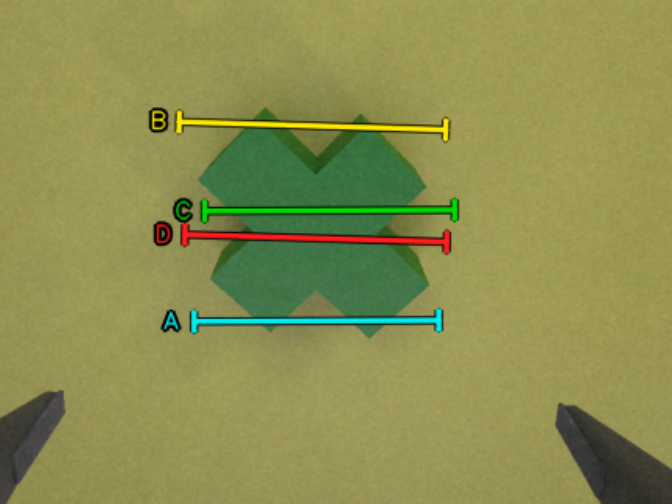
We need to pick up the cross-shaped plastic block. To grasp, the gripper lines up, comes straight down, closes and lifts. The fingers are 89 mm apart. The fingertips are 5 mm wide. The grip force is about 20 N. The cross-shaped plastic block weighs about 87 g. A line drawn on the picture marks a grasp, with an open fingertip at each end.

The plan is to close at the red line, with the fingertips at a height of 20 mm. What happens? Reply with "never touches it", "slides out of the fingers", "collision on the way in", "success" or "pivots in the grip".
success
